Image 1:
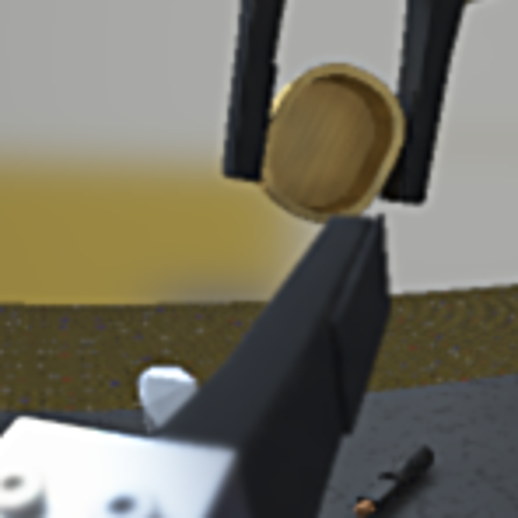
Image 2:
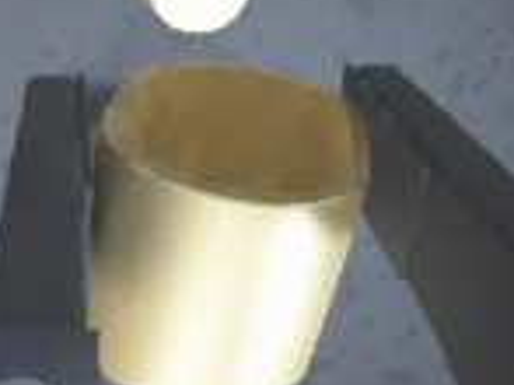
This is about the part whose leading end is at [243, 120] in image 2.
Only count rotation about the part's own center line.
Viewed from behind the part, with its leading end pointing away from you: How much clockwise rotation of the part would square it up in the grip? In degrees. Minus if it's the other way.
18.8
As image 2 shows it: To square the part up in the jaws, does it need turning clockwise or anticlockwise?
Anticlockwise
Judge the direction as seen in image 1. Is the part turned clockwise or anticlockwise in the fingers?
Clockwise
